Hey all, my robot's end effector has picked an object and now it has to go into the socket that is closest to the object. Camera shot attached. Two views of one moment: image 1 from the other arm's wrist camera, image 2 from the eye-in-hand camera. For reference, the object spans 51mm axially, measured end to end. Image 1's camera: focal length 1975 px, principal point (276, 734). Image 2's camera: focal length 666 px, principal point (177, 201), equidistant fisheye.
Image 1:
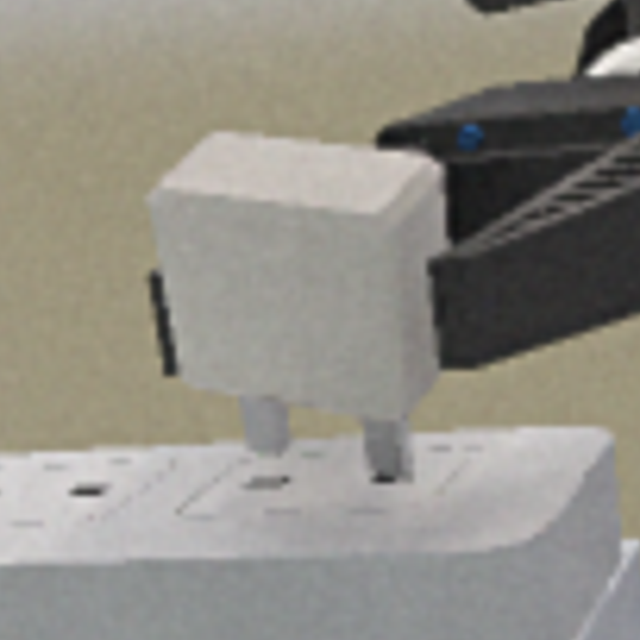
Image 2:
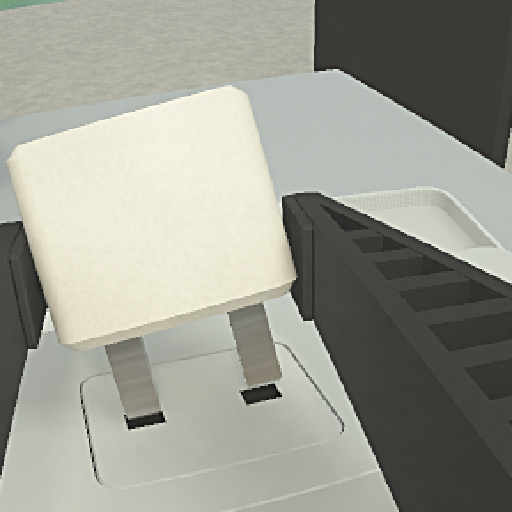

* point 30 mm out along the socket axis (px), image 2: (191, 258)
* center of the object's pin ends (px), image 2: (205, 397)
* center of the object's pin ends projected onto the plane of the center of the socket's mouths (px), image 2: (206, 410)
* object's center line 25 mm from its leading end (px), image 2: (166, 265)
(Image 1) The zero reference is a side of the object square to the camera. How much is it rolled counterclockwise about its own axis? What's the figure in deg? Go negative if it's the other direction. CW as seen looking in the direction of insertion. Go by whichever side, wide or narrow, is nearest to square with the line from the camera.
-30
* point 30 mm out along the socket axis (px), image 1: (303, 296)
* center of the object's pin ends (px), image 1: (329, 460)
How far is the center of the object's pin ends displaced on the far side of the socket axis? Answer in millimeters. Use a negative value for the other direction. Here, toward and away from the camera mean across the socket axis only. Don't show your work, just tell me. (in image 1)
1
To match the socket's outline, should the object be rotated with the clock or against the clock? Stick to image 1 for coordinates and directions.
against
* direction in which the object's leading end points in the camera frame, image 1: [0.13, 0.74, 0.67]
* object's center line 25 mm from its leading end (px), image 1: (312, 326)
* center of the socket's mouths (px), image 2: (203, 406)
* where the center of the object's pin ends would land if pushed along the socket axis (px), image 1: (332, 477)
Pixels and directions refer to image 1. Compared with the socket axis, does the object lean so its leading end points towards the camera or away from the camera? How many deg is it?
20° away
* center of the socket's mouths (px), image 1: (329, 480)
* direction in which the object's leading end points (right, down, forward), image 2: [0.27, 0.96, 0.05]
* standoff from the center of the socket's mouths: 3 mm
